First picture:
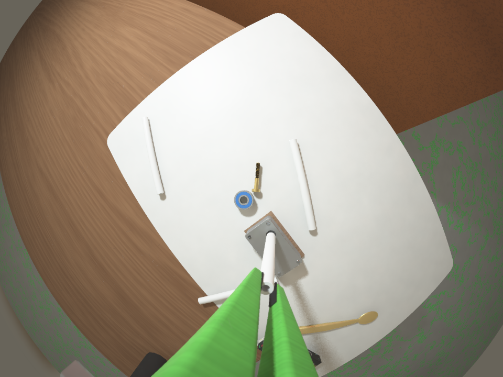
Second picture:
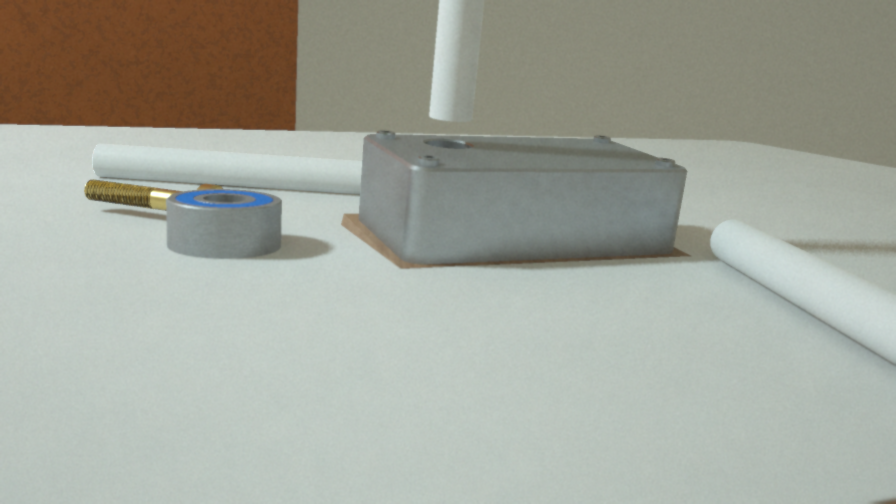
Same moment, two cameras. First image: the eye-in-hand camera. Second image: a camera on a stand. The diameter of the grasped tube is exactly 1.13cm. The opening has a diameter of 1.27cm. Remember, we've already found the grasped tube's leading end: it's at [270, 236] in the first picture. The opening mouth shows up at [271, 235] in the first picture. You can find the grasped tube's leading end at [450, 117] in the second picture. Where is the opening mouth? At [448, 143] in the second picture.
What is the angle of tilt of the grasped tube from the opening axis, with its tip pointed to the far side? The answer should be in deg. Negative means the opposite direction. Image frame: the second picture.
0.0
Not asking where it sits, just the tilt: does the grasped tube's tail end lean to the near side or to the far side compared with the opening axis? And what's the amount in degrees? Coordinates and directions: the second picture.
0.0°
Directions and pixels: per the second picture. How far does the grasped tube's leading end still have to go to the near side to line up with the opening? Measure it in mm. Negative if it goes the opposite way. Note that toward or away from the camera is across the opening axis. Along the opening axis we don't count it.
0.0
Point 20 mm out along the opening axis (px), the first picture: [270, 239]
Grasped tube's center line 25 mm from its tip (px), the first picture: [270, 242]
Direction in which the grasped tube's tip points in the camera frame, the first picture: [0.12, -0.05, 0.99]
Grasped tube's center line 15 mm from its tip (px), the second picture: [456, 59]
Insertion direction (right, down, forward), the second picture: [-0.09, 0.95, 0.30]
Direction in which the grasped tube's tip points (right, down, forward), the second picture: [-0.09, 0.95, 0.30]
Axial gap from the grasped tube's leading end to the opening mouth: 6.8 mm
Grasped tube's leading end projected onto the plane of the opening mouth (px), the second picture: [448, 143]
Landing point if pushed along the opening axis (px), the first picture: [271, 235]
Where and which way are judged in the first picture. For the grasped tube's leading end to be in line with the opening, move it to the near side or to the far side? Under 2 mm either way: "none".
none
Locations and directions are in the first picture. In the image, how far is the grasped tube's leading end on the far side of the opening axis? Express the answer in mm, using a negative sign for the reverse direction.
0.0
